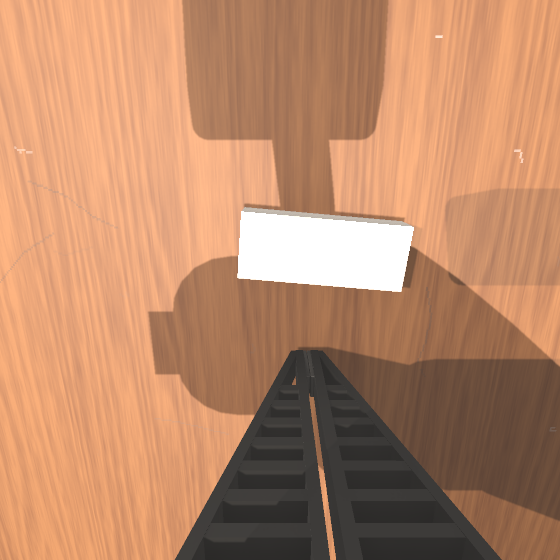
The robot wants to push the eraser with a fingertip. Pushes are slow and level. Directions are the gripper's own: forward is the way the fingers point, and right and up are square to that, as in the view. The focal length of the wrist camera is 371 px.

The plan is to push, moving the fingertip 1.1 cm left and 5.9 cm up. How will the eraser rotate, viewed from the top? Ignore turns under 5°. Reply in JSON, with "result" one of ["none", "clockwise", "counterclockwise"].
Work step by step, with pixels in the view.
The push goes from (306, 359) to (276, 201).
In the view, it goes mostly up.
The center of mass is at (321, 249).
The push's line passes left of the center of mass.
Pushing up, left of the center of mass, turns it clockwise.
Answer: {"result": "clockwise"}
